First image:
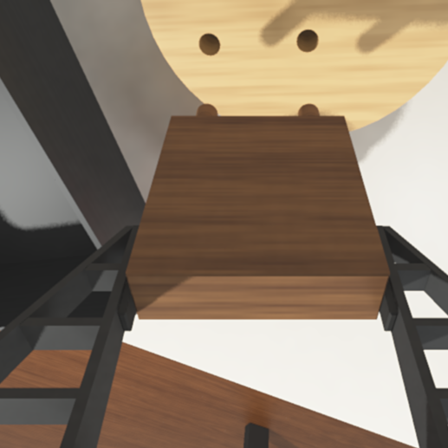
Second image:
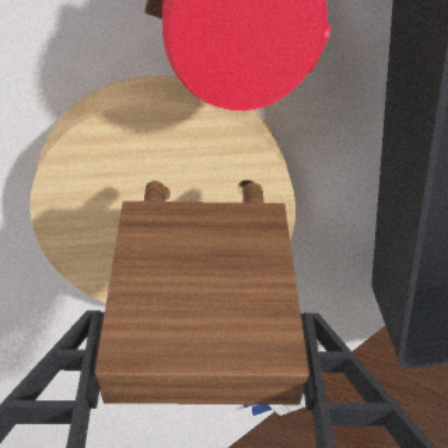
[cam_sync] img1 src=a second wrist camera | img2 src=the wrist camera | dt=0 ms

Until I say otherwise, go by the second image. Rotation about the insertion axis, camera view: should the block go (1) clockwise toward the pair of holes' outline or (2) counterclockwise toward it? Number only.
2

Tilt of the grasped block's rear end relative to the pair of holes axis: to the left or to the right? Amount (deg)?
Left, 3°

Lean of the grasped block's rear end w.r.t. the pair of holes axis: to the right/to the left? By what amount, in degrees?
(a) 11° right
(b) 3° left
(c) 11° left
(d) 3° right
b

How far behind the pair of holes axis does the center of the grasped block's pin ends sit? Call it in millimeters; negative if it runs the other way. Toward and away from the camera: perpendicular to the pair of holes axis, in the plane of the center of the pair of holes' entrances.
-15

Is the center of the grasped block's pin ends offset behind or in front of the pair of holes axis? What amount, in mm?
In front, 15 mm

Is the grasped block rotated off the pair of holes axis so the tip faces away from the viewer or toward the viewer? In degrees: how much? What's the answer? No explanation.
Toward, 1°

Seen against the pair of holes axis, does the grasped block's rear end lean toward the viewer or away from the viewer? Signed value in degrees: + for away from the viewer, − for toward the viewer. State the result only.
1

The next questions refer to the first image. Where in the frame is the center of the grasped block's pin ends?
(257, 112)

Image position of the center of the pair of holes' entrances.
(258, 42)

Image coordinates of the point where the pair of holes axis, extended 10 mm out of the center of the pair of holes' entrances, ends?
(256, 54)

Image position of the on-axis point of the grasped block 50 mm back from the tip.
(257, 203)

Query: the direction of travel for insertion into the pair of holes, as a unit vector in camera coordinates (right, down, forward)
[0.06, -0.71, 0.70]

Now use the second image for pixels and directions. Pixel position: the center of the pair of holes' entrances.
(203, 190)

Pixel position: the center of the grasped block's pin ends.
(204, 189)

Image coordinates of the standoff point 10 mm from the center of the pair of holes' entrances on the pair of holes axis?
(205, 206)

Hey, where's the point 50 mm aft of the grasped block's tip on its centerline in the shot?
(203, 295)

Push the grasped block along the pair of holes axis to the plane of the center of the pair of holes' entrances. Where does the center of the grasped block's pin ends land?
(201, 156)

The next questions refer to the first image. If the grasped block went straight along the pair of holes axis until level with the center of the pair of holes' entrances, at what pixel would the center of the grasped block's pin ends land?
(261, 85)
